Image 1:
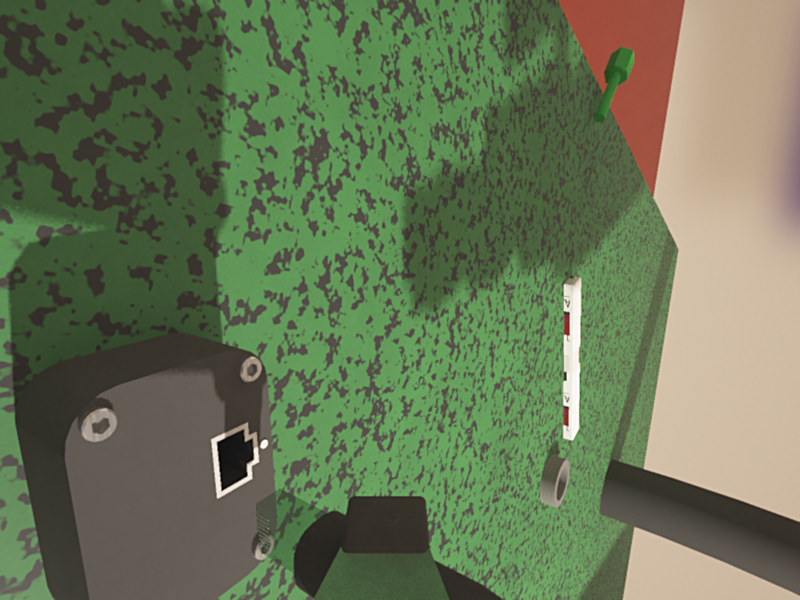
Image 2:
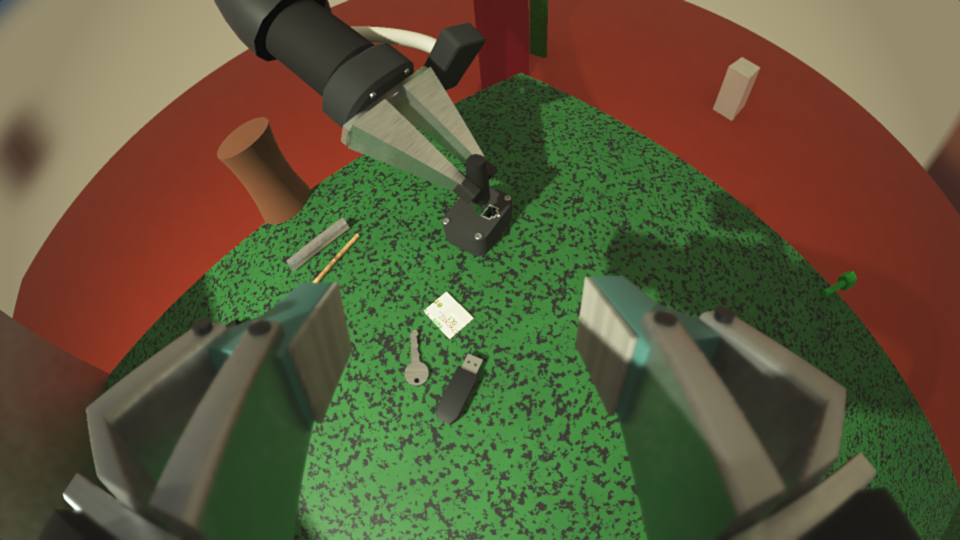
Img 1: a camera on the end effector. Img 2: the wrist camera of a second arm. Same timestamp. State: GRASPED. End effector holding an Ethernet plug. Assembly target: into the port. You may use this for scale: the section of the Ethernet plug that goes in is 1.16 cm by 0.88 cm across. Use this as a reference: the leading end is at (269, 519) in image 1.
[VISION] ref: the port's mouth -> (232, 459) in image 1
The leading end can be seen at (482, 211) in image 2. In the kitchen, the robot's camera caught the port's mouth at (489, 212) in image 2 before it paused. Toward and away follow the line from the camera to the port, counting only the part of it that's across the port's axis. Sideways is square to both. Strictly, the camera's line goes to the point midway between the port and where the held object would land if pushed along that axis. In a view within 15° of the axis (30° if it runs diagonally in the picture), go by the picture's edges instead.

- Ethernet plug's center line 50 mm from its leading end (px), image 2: (476, 164)

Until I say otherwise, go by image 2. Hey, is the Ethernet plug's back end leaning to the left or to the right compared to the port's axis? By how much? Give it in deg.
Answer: 0°
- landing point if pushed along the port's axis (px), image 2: (483, 220)

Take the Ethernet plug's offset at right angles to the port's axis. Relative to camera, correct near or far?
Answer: Far

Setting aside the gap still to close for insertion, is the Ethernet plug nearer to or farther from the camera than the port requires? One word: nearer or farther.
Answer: nearer

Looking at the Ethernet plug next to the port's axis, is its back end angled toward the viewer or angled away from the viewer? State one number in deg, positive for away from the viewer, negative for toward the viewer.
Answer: 0
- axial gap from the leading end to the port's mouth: 11.5 mm
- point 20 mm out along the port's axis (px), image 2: (488, 195)
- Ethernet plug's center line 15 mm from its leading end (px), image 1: (318, 547)
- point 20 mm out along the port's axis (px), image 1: (294, 490)
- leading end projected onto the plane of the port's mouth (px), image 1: (236, 500)

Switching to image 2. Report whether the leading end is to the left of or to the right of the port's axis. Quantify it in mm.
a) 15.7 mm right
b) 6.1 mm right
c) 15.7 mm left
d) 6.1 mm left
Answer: d

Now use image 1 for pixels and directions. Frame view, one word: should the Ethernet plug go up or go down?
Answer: up

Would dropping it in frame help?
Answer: No
